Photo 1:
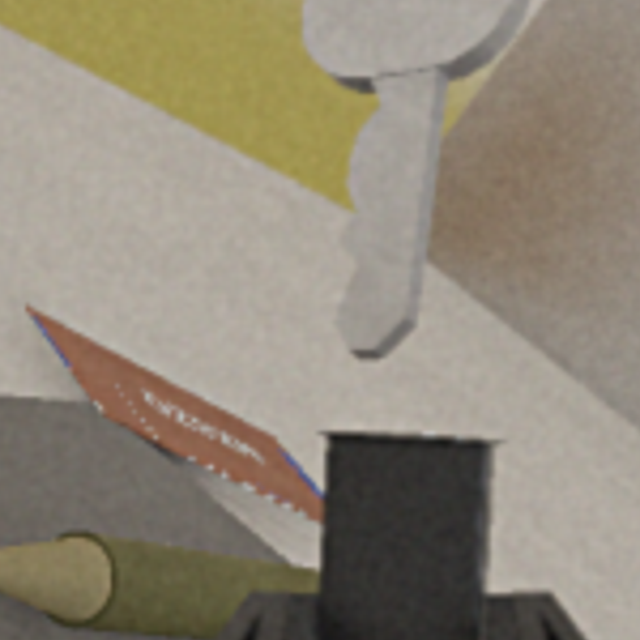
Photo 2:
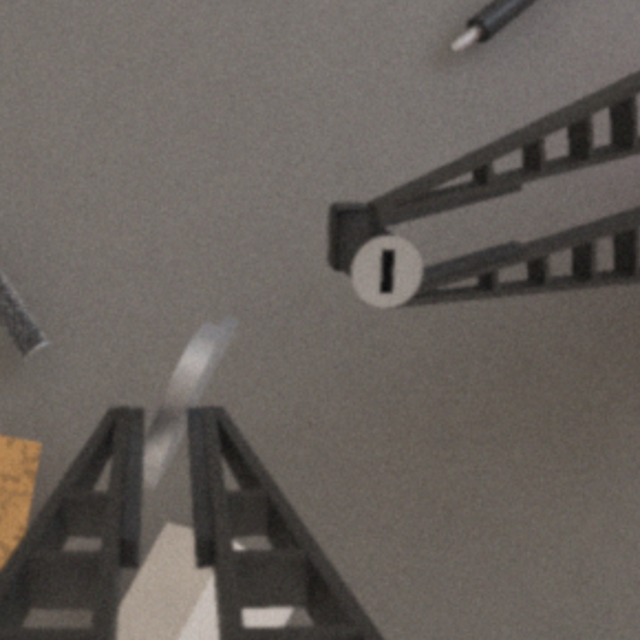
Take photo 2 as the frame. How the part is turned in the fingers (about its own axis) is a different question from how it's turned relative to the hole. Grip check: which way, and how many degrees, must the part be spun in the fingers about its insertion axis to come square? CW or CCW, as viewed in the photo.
CCW 22°

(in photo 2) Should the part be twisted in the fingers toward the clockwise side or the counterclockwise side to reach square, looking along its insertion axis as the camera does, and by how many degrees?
the counterclockwise side, 22 degrees

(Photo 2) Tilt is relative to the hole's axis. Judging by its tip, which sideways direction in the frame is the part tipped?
Right

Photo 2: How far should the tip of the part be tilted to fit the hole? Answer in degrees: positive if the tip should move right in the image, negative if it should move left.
-16°

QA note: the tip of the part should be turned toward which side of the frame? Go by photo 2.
Left

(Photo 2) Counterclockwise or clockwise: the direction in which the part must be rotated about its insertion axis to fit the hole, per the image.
counterclockwise

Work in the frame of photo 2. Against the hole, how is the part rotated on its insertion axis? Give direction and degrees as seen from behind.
Clockwise 22°

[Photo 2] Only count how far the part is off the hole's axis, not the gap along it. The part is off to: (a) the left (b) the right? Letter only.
a

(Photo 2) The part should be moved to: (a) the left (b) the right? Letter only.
b

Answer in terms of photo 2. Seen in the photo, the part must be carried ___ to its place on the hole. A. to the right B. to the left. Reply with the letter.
A

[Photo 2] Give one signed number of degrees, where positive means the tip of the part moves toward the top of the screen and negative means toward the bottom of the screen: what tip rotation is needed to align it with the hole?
2

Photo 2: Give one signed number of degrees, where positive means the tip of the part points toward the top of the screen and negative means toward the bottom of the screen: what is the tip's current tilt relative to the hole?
-2

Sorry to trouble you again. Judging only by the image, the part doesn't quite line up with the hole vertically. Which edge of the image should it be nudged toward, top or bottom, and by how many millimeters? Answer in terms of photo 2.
Top, 9 mm

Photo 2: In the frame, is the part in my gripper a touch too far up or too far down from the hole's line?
down

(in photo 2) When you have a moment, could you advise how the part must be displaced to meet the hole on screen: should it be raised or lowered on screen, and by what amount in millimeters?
Raised, 9 mm
